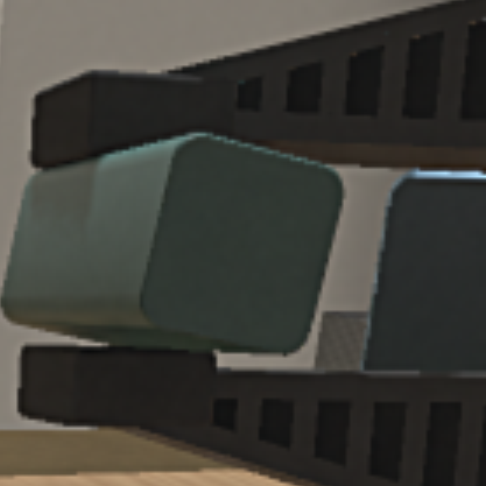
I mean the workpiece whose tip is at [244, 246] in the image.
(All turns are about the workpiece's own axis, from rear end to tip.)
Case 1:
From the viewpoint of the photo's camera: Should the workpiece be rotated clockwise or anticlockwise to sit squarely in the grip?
Anticlockwise
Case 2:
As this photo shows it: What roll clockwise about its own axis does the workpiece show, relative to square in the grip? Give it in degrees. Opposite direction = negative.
10
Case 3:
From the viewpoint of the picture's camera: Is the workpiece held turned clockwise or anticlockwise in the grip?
Clockwise
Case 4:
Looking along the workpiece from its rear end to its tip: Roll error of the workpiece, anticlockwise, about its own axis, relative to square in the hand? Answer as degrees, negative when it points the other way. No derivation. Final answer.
10
